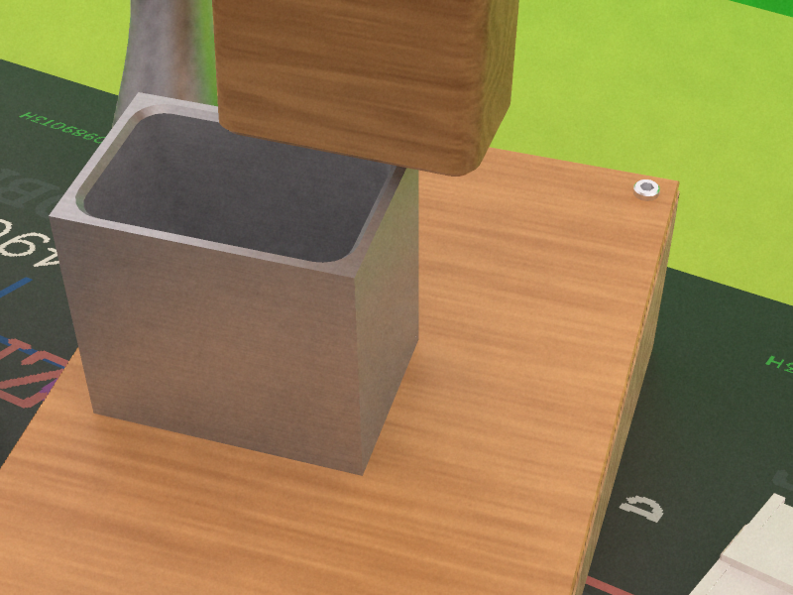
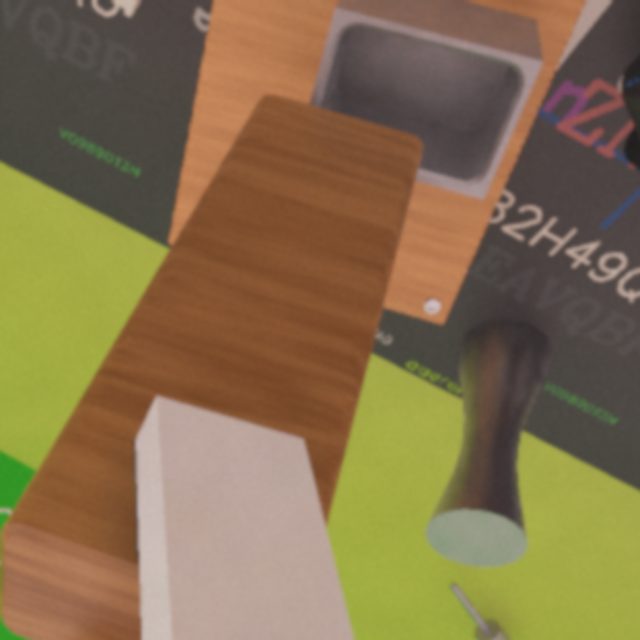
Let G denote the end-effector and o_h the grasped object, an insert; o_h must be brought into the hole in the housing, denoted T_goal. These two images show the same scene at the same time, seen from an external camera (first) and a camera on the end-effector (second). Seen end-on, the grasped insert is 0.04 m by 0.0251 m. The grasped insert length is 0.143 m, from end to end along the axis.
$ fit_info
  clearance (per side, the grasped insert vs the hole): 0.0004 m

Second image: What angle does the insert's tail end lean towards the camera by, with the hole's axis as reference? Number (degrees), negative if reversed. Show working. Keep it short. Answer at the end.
If it were straight, the insert would be seen about 20° from end-on
It's seen about 26° from end-on
Its tail end leans 26 - 20 = 6° further from the camera, so its tip points nearer to the camera
So: -6
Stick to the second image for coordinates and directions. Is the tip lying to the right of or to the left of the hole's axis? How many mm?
Left, 14.1 mm
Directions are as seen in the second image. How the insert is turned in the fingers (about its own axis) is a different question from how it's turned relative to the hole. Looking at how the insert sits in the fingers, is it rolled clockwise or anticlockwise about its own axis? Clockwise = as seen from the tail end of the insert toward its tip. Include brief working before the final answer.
Across its tip, its midline runs from x=253, y=141 to x=404, y=185
Square in the fingers, that would run from x=258, y=127 to x=398, y=198
So it's rolled about 11° anticlockwise
So: Anticlockwise
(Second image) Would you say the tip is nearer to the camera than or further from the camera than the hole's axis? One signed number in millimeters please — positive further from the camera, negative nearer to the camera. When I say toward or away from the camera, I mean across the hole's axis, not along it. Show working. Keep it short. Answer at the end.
The second image: tip at x=328, y=163, hole at x=412, y=107
The first image: tip at x=366, y=116, hole at x=238, y=178
Let g be the gap along the axis, d the offset away from the second image's camera, and s the offset to the right in the second image
s ≈ -14.1 mm
In the second image it looks 15.0 mm out along the axis: 0.27 g + 0.96 d + 0.11 s = 15.0
In the first image it looks 7.3 mm out along the axis: 0.78 g + 0.56 d + 0.29 s = 7.3
Solving: g = 2.8 mm, d = 16.5 mm
So: 16.5
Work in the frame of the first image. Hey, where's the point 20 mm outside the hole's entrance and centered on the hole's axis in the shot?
x=226, y=65
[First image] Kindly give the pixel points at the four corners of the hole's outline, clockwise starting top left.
x=146, y=104, x=397, y=149, x=342, y=262, x=72, y=208
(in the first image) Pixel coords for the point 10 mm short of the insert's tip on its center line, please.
x=367, y=57
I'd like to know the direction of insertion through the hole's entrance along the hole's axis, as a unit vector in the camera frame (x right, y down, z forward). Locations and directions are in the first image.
[0.01, 0.72, 0.69]
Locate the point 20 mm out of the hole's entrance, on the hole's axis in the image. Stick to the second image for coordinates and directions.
x=405, y=134
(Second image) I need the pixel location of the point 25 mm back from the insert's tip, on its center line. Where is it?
x=307, y=212
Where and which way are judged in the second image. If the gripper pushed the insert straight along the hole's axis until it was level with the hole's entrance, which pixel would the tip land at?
x=329, y=159
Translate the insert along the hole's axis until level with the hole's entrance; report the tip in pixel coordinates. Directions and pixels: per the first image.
x=367, y=130
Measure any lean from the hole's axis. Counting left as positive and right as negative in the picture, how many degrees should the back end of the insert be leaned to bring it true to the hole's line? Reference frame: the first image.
3°
